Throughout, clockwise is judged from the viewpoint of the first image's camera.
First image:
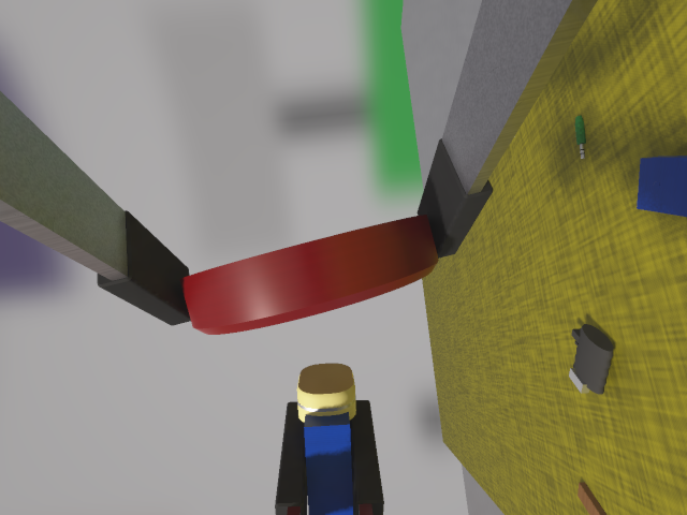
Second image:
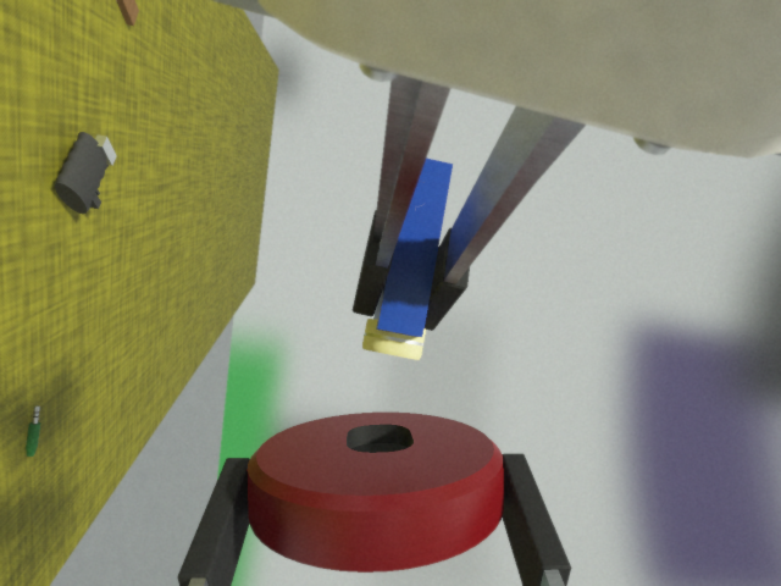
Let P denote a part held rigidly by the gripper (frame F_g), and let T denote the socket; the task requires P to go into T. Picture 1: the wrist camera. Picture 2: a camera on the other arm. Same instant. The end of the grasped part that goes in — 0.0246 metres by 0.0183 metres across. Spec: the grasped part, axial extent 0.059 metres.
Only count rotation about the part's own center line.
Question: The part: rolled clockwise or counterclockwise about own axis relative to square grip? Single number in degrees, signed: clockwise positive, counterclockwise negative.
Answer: 0
